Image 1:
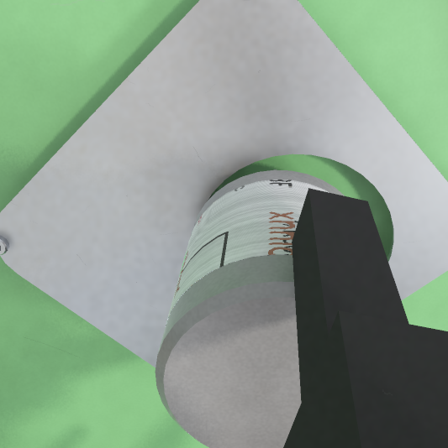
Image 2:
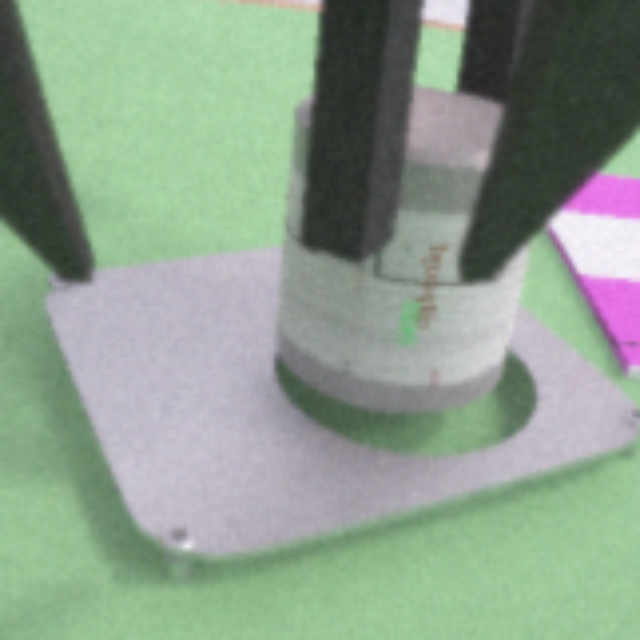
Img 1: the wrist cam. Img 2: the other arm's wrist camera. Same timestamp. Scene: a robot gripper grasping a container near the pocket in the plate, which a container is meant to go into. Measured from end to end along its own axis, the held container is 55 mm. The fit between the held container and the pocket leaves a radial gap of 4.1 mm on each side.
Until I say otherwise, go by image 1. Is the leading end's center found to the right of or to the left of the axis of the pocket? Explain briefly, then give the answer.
Leading end at x=278, y=246, pocket at x=295, y=245
Gap along the axis ≈ 2.6 mm
Pushed straight in, it lands at x=278, y=242
Its miss has a component of 16.7 px left
Scale that way ≈ 3.35 px/mm
Offset = 16.7 / 3.35 = 5.0 mm
Final answer: left

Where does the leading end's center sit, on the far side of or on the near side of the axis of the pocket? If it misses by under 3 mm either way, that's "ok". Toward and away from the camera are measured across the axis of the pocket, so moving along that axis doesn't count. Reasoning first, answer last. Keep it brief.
Image 1: leading end at x=278, y=246, pocket at x=295, y=245
Image 2: leading end at x=388, y=353, pocket at x=407, y=372
Let g be the gap along the axis, d the offset away from image 1's camera, and s the offset to the right in image 1
s ≈ -5.0 mm
In image 1 it looks 0.1 mm out along the axis: 0.55 g + 0.84 d + 0.02 s = 0.1
In image 2 it looks 3.2 mm out along the axis: 0.84 g - 0.54 d - 0.04 s = 3.2
Solving: g = 2.6 mm, d = -1.5 mm
Final answer: ok

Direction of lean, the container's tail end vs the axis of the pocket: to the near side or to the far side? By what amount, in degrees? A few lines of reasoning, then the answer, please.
If it were straight, the container would be seen about 33° from end-on
It's seen about 32° from end-on
Its tail end leans 33 - 32 = 1° to the near side, so its leading end points to the far side
Final answer: near side, 1 deg
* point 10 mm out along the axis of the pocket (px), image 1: x=296, y=264
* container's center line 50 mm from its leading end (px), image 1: x=280, y=372
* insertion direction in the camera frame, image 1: [-0.01, -0.51, 0.86]
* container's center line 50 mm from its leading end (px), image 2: x=421, y=136
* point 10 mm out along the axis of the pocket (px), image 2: x=414, y=333
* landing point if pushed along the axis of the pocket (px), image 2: x=386, y=363
